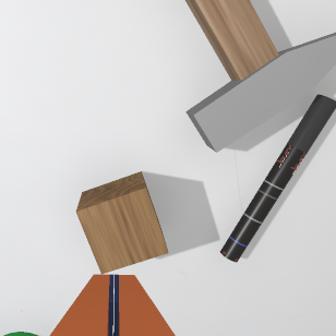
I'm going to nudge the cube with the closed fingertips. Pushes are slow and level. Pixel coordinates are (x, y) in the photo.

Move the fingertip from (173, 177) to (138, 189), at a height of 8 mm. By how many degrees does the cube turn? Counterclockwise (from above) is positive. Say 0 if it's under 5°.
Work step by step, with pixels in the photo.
In the photo, it goes mostly left.
The center of mass is at (122, 220). Projected to the push's height, it's at (122, 212).
The push's line passes above the center of mass.
Pushing left, above the center of mass, turns it counterclockwise.
Answer: 19
